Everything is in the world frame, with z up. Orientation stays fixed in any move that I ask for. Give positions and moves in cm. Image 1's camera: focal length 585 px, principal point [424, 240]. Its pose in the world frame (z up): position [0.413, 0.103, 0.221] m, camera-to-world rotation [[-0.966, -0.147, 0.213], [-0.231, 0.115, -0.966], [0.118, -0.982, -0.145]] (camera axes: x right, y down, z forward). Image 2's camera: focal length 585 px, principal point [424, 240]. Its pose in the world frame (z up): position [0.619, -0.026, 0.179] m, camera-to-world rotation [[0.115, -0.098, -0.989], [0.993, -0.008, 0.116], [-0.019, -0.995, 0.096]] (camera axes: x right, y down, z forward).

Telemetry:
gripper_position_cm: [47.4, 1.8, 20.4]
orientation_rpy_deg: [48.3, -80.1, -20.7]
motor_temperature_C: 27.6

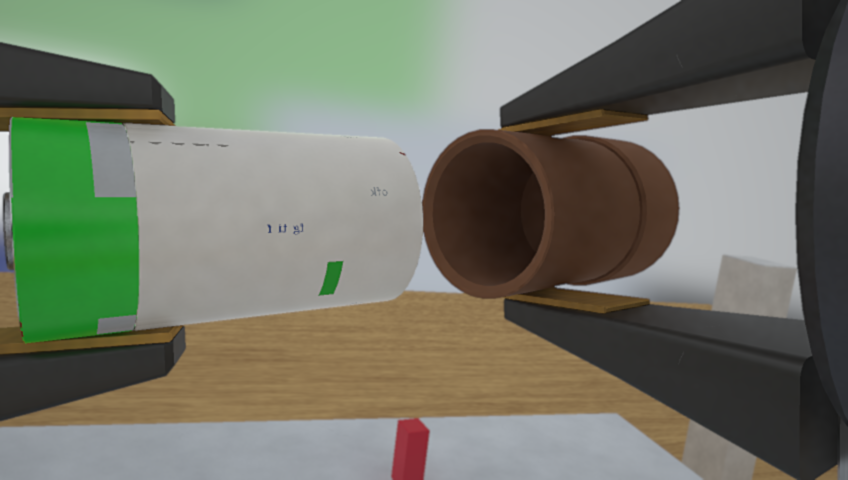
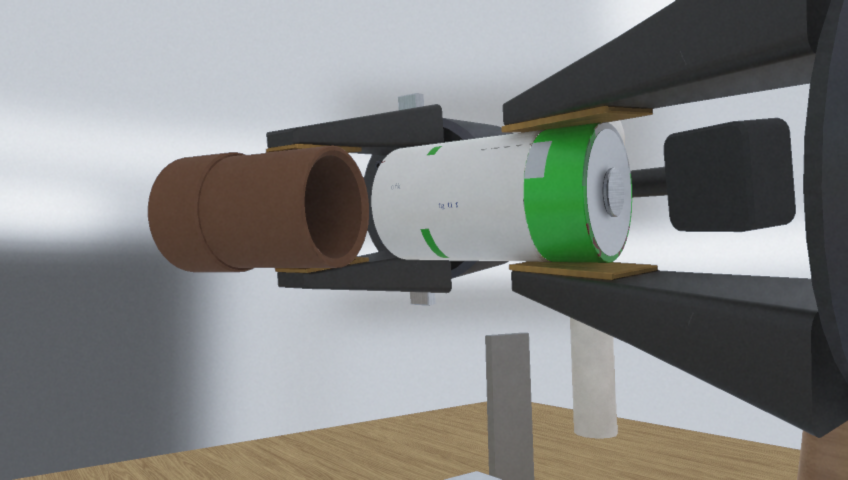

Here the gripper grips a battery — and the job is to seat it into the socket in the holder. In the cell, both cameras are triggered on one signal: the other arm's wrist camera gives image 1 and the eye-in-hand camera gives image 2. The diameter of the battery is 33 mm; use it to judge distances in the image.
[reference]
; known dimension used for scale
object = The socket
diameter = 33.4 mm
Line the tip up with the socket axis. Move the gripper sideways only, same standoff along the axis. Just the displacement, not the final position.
[-0.3, 0.2, 0.1]

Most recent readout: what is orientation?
[48.3, -80.1, -20.7]
